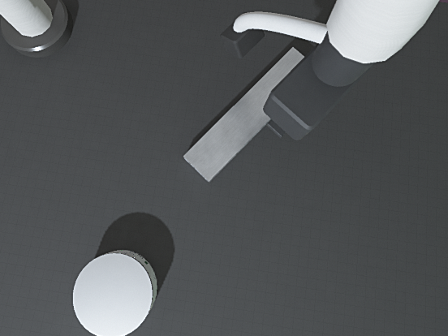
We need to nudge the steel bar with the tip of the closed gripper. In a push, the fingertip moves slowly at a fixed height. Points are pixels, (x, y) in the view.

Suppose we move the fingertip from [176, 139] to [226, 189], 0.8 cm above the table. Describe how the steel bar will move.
It slides, and turns counterclockwise by about 30° (seen from above).
